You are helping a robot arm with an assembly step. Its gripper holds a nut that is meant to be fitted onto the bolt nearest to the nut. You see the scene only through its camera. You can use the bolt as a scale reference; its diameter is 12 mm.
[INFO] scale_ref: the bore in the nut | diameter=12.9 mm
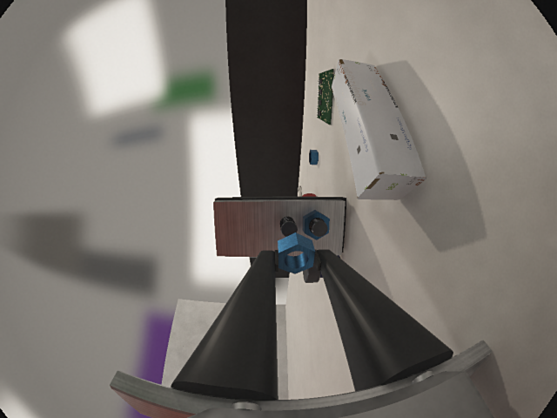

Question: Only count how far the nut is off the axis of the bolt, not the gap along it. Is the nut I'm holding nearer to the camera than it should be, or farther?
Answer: It's farther than it should be.
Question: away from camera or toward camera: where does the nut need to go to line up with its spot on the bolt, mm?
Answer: toward camera, 4 mm
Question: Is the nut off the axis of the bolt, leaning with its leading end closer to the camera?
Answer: Yes
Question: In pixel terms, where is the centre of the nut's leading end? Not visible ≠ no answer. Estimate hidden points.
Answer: (294, 247)
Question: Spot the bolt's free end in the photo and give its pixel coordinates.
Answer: (289, 229)
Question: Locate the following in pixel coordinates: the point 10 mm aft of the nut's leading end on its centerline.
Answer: (296, 259)
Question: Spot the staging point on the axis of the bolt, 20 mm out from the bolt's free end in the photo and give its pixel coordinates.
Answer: (291, 237)
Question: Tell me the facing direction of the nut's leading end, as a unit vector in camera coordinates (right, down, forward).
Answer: [-0.02, -0.51, 0.86]
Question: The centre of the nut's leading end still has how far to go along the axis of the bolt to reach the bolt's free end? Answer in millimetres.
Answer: Can't tell exactly from nearly end-on: about 23 to 38 mm. A side view would settle it.
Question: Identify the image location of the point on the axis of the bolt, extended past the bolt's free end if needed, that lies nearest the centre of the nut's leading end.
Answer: (293, 241)
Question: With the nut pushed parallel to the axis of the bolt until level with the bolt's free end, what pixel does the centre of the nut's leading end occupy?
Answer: (290, 234)
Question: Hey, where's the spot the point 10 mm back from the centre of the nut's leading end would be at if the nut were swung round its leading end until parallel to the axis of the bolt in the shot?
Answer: (296, 254)
